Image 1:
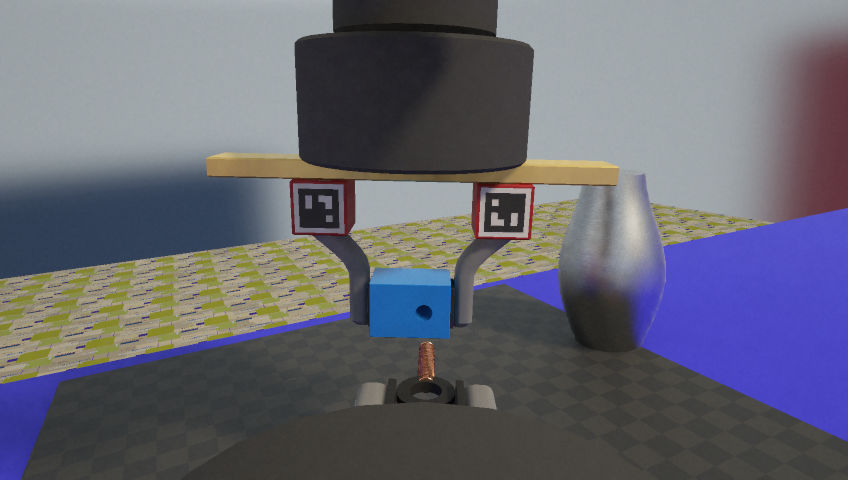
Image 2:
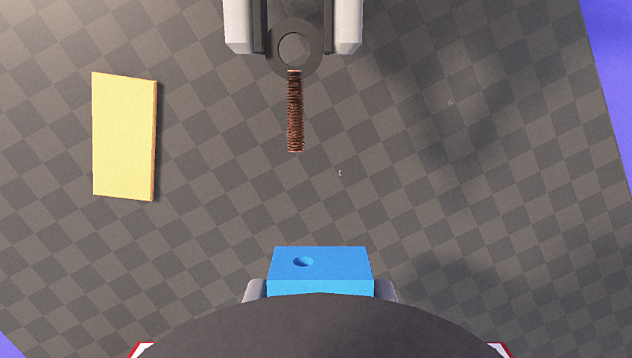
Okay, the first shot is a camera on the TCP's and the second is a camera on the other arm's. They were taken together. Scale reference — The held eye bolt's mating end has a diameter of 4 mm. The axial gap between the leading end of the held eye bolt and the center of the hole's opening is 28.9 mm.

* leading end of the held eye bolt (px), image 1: [426, 348]
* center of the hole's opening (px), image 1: [423, 313]
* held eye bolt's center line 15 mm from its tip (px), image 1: [426, 379]
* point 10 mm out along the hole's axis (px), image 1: [423, 326]
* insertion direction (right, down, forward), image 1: [0.00, -0.25, 0.97]
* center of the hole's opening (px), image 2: [303, 261]
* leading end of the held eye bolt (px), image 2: [296, 150]
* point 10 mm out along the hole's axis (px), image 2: [302, 224]
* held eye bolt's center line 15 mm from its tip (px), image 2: [294, 81]
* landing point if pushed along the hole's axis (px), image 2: [298, 266]
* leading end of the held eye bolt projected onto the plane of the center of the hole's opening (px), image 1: [427, 304]
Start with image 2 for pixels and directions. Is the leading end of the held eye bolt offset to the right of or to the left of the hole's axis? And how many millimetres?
left, 1.3 mm
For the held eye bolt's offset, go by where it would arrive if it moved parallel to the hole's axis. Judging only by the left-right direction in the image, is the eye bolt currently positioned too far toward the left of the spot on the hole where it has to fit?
Yes
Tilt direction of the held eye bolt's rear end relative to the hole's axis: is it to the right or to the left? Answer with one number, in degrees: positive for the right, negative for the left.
0
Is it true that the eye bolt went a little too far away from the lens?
No
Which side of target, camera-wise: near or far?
Near.
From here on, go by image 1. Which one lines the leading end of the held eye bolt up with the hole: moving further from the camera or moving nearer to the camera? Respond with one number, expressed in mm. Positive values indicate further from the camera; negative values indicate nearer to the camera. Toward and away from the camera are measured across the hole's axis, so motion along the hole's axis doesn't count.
2.7
